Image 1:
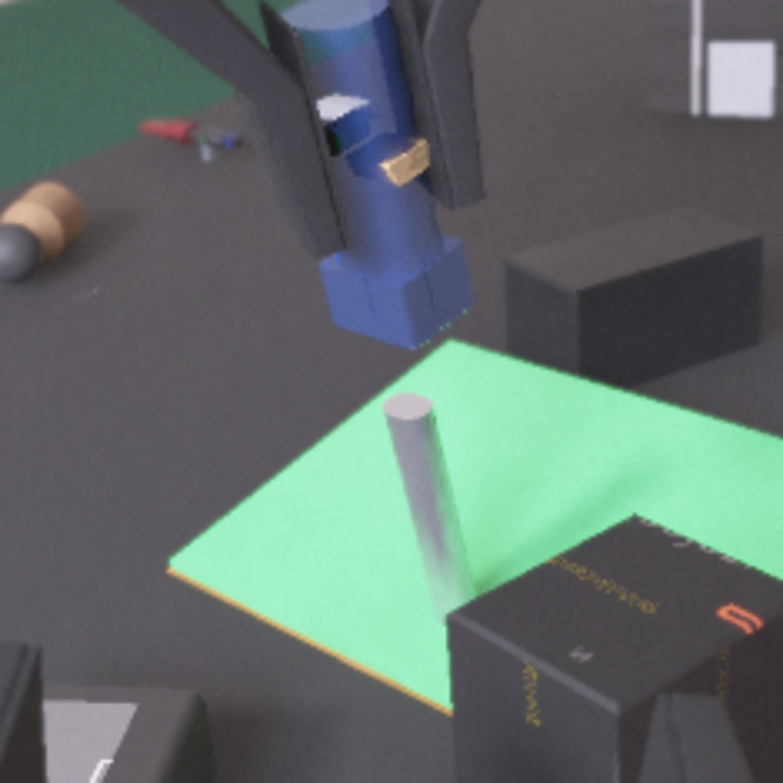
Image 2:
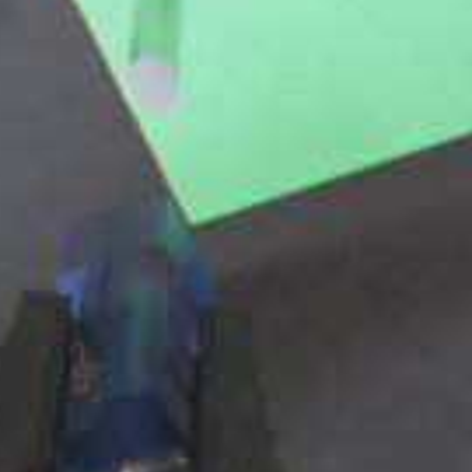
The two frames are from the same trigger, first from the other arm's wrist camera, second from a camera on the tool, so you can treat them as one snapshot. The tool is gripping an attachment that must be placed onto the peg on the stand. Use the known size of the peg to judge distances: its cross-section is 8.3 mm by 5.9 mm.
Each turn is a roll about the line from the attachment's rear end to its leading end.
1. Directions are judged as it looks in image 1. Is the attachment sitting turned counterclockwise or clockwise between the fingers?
Counterclockwise

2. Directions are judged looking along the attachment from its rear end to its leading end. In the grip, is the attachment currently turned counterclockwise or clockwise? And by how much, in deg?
Counterclockwise, 27°

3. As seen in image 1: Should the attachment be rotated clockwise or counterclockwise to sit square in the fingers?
Clockwise

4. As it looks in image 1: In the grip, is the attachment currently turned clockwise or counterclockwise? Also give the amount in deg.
Counterclockwise, 27°
